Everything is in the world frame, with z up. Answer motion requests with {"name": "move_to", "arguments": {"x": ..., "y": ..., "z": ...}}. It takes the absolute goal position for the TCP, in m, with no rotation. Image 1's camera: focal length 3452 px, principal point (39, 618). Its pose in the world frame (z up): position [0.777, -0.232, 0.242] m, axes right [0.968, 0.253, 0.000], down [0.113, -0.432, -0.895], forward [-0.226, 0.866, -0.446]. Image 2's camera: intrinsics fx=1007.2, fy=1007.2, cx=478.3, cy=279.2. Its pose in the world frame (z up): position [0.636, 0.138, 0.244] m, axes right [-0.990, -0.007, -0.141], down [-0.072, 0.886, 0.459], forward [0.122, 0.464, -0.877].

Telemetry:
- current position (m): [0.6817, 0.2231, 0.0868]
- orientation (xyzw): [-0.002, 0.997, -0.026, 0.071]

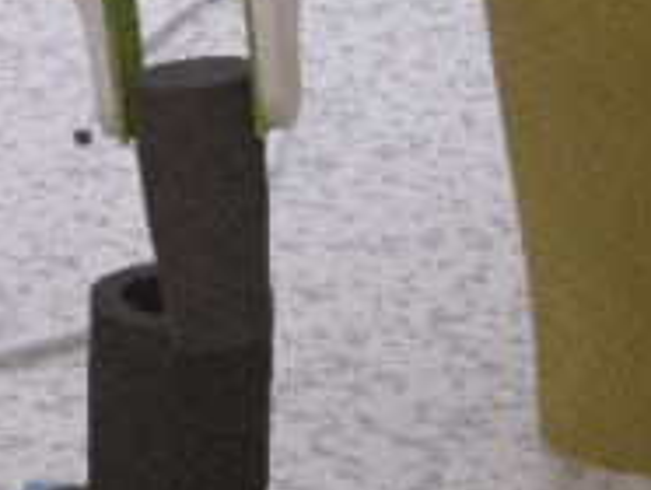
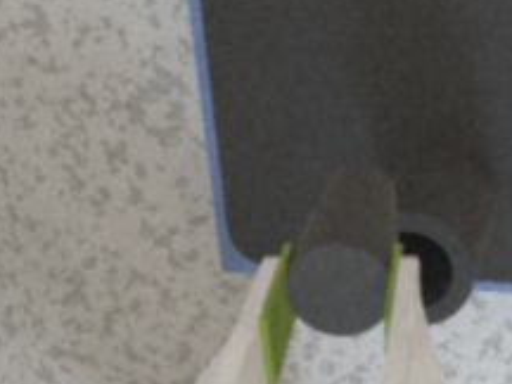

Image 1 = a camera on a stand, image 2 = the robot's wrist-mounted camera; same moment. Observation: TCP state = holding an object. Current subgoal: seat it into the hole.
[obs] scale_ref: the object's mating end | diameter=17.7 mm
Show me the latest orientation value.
[-0.002, 0.997, -0.026, 0.071]
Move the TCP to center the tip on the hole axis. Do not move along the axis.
{"name": "move_to", "arguments": {"x": 0.6720, "y": 0.2405, "z": 0.0868}}
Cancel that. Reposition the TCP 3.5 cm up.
{"name": "move_to", "arguments": {"x": 0.6817, "y": 0.2231, "z": 0.1218}}
